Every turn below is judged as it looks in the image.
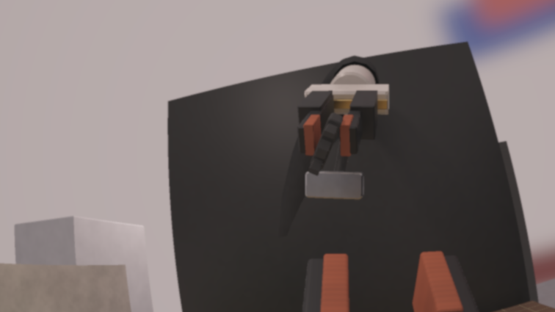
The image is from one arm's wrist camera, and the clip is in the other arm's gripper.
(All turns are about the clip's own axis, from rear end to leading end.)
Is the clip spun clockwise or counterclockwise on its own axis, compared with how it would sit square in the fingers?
clockwise
